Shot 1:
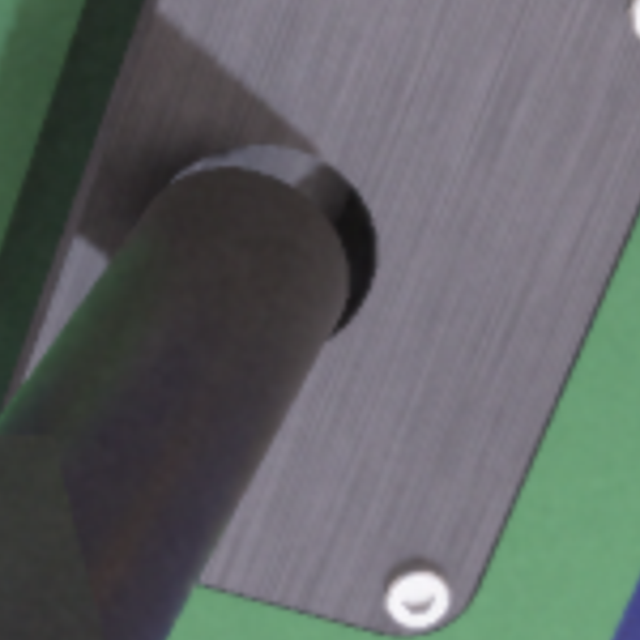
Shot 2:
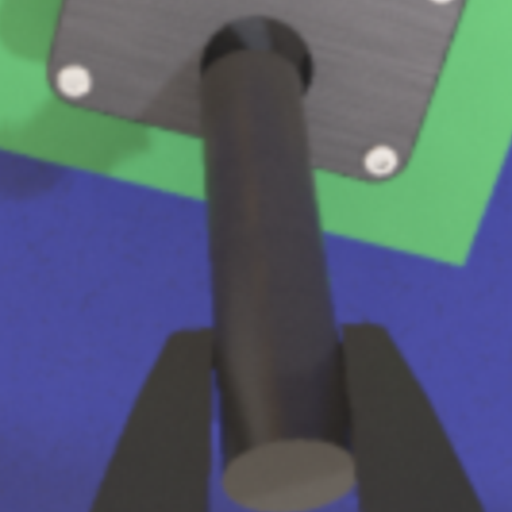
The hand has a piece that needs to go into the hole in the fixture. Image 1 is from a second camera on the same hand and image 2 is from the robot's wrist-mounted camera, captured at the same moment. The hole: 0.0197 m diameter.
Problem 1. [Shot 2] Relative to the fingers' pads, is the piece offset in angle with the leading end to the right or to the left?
Left
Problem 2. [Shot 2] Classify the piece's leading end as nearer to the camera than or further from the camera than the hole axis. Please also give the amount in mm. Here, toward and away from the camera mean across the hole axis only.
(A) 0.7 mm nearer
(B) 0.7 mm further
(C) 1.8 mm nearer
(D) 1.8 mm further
D
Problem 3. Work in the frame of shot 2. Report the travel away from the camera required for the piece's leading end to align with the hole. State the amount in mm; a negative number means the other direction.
-1.8
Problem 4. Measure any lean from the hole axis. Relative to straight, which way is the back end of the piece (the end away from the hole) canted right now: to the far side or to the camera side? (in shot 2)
Far side
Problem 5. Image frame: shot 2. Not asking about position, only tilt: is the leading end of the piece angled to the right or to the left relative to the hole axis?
Left
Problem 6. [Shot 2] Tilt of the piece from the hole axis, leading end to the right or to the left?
Left
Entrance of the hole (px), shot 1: (257, 256)
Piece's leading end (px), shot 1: (241, 266)
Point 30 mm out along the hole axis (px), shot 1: (299, 433)
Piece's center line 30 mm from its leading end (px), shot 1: (123, 456)
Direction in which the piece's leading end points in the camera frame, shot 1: [0.36, -0.38, 0.85]
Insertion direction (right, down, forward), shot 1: [0.00, -0.35, 0.94]
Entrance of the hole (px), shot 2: (256, 69)
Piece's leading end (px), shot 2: (250, 88)
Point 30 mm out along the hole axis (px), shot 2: (257, 139)
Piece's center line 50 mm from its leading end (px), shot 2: (274, 327)
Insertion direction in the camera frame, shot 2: [0.00, -0.35, 0.94]
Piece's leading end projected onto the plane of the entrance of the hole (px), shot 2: (250, 79)
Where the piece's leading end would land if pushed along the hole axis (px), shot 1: (236, 243)
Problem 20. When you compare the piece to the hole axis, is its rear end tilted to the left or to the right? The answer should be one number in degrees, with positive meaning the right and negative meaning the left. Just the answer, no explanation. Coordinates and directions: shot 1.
-22
